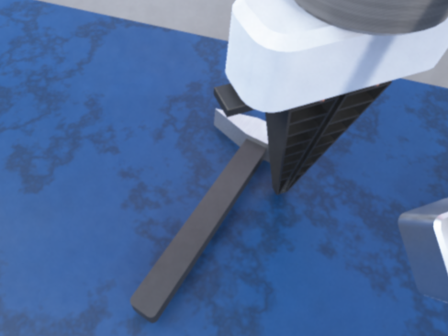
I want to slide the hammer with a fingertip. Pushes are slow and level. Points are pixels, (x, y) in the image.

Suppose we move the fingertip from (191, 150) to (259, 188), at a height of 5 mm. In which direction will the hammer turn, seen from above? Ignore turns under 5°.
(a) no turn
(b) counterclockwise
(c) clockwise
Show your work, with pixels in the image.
In the image, it goes mostly right.
The center of mass is at (258, 148). Projected to the push's height, it's at (257, 152).
The push's line passes below the center of mass.
Pushing right, below the center of mass, turns it counterclockwise.
Answer: b
